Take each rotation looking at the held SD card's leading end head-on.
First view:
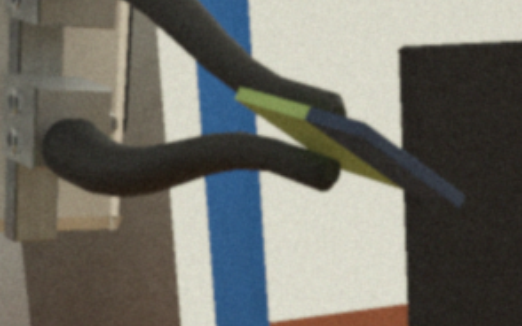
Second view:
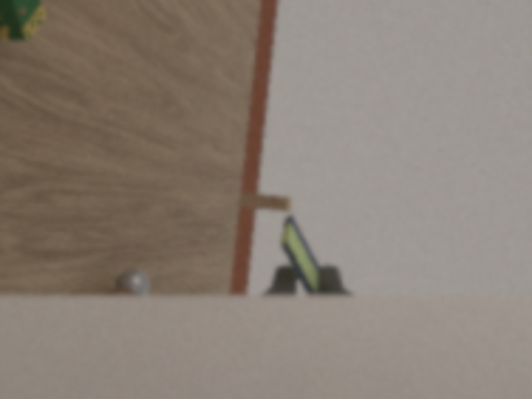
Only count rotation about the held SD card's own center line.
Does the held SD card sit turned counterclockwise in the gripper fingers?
no
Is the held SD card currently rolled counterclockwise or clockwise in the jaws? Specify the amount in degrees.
27.4° clockwise
